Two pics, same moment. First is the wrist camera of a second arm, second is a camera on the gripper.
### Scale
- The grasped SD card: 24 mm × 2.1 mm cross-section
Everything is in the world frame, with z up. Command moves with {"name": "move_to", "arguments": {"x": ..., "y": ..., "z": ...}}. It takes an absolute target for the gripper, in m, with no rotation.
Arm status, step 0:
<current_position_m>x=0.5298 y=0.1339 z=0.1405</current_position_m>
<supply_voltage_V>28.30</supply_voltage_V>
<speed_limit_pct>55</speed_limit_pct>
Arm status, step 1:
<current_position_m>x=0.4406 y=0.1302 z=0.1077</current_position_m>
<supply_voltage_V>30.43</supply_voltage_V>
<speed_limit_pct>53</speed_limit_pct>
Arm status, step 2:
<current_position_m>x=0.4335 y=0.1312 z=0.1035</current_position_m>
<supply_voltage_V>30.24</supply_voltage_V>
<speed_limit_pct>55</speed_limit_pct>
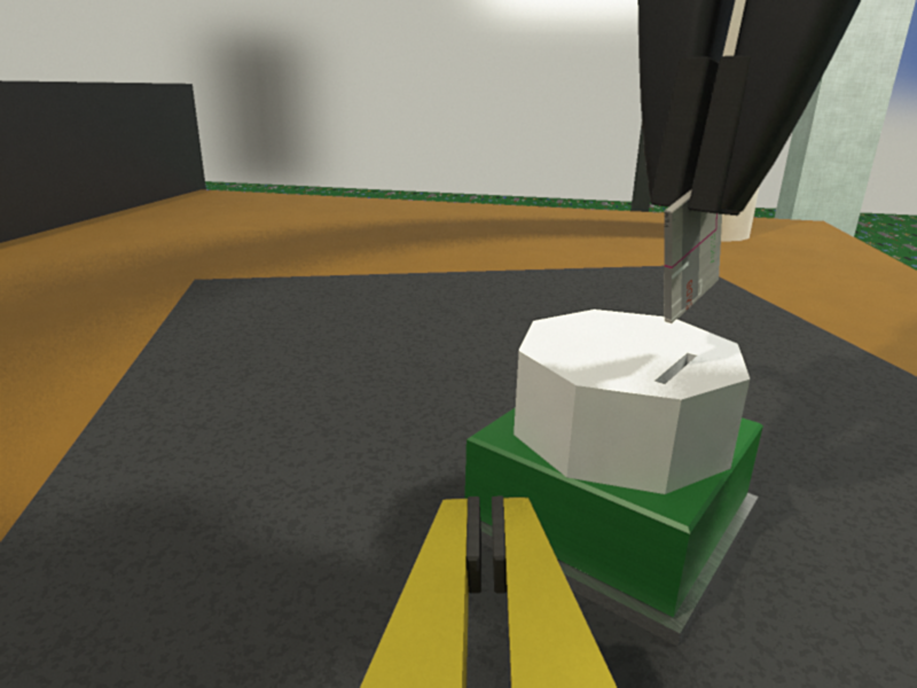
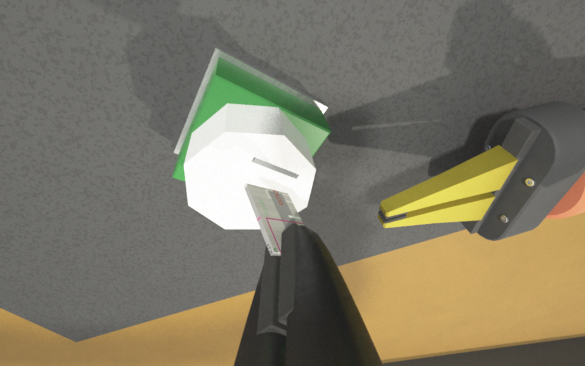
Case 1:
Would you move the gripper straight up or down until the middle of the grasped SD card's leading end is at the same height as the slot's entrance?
{"name": "move_to", "arguments": {"x": 0.4335, "y": 0.1312, "z": 0.0859}}
